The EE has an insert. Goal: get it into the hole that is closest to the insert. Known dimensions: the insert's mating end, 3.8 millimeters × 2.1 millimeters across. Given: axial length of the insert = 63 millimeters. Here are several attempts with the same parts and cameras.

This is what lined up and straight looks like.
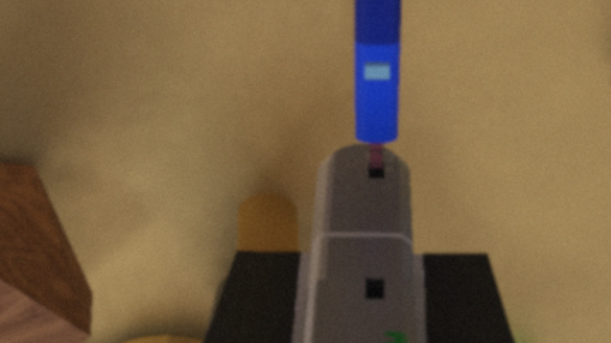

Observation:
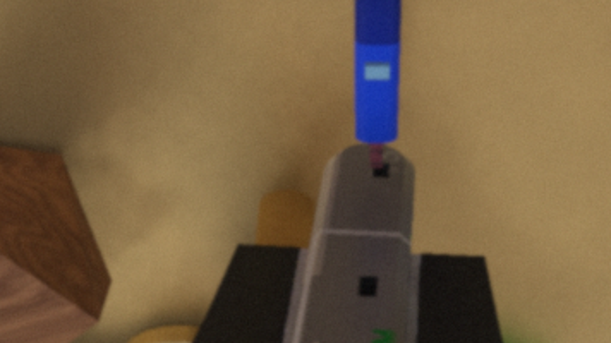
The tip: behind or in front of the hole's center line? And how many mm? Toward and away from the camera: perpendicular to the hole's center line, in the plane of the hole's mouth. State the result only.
in front, 1.4 mm

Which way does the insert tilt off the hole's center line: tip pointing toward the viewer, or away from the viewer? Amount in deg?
0.0°
